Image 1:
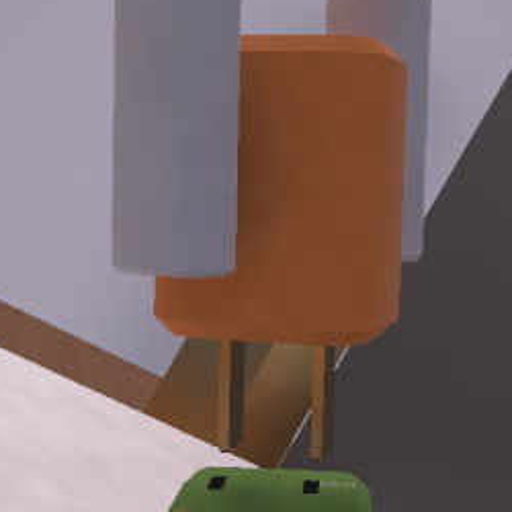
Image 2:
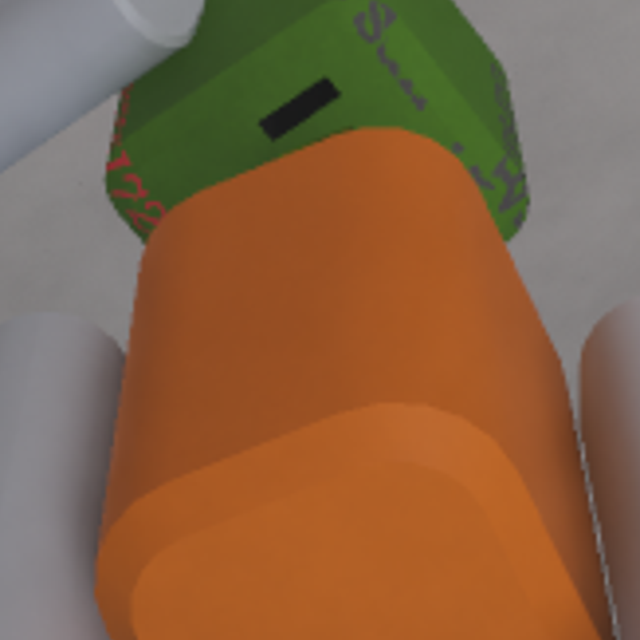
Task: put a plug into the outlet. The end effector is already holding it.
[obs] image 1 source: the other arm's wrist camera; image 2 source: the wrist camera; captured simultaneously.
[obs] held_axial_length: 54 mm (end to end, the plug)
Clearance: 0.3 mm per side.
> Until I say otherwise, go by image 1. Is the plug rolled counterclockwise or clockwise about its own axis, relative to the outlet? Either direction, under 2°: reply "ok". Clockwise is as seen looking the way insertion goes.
Clockwise
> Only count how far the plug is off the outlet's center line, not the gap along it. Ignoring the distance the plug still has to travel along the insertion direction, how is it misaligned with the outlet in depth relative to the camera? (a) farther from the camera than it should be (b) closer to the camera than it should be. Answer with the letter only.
b
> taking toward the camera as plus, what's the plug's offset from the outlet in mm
+1 mm
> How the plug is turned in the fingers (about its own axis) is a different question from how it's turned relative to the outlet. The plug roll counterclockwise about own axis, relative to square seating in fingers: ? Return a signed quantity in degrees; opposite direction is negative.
23
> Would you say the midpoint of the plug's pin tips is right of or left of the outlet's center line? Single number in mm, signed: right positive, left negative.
1
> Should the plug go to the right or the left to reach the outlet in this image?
The left
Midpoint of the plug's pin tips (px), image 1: (275, 452)
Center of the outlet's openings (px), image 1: (264, 484)
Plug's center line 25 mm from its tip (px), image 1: (280, 266)
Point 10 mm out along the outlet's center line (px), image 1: (265, 411)
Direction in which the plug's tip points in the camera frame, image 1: [-0.02, 1.00, 0.09]
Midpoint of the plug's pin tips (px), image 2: (351, 211)
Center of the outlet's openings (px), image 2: (345, 166)
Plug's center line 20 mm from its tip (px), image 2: (356, 350)
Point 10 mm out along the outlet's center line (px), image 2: (347, 228)
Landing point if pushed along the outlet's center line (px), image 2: (350, 183)
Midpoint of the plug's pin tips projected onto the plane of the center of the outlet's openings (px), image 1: (274, 486)
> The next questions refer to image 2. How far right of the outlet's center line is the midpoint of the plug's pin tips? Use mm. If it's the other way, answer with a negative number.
0
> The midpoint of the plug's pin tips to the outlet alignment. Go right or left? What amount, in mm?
0 mm
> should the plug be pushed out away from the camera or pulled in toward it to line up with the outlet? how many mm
pulled in toward the camera, 2 mm
